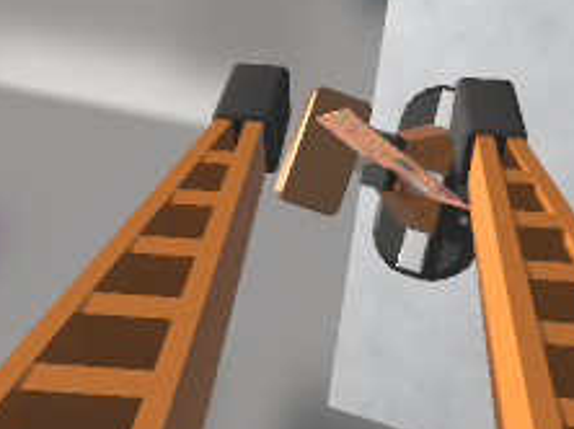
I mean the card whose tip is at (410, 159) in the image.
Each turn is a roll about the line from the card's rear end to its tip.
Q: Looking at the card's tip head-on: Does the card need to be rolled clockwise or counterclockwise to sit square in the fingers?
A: Counterclockwise
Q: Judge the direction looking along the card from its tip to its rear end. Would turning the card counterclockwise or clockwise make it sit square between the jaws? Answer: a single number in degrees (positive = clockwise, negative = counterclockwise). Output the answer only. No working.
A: -23
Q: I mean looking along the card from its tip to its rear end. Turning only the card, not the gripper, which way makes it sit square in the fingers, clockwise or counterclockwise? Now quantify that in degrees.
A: Counterclockwise, 23°
